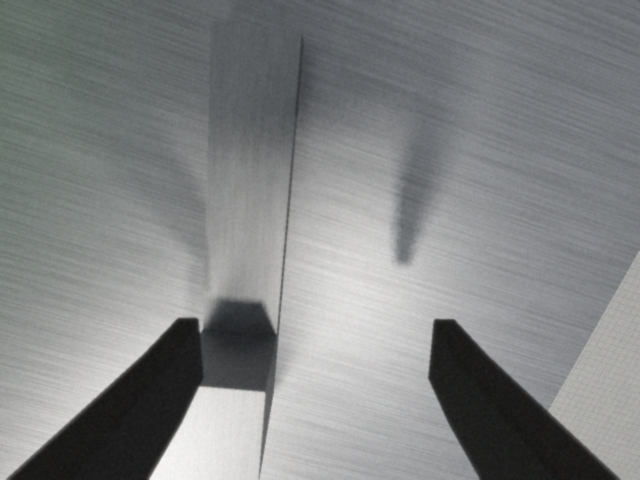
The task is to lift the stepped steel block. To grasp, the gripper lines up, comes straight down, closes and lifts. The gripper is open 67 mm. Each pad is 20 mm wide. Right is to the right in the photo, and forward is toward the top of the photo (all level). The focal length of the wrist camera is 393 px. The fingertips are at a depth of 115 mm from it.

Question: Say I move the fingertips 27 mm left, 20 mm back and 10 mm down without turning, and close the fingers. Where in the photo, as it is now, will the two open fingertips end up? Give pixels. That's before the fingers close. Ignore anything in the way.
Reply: (131, 387) and (334, 388)

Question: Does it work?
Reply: Yes

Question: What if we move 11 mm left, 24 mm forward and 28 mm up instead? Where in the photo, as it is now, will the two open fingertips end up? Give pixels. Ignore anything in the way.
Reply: (100, 318) and (423, 319)

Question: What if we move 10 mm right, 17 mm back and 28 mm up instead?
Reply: (214, 476) and (498, 476)

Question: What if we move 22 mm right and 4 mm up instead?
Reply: (274, 355) and (510, 356)
